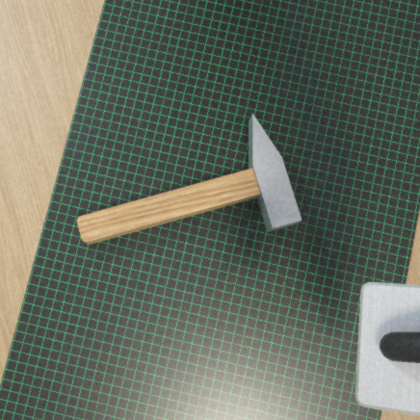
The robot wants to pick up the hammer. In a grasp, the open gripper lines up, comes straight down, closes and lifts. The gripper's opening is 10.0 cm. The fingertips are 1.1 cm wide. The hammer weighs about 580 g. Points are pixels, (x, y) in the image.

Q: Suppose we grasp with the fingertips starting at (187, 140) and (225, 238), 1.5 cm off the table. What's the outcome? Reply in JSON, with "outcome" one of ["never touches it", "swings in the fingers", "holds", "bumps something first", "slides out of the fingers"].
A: {"outcome": "swings in the fingers"}
